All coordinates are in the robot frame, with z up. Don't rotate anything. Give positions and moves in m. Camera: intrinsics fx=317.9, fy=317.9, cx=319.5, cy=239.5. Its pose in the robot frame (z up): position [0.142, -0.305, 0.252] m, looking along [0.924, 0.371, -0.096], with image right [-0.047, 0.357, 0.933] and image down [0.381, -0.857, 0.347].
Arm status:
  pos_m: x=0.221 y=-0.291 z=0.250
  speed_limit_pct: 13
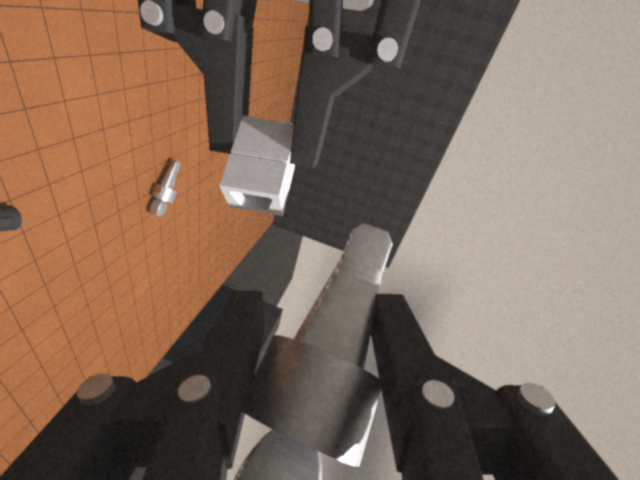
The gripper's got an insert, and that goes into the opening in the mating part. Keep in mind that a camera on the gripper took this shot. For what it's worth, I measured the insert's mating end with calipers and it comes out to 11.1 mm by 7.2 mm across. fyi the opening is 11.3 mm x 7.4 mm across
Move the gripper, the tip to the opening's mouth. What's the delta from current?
x=-0.003 y=-0.006 z=-0.033

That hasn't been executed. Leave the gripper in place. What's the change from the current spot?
x=0.000 y=0.000 z=0.000

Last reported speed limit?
13%
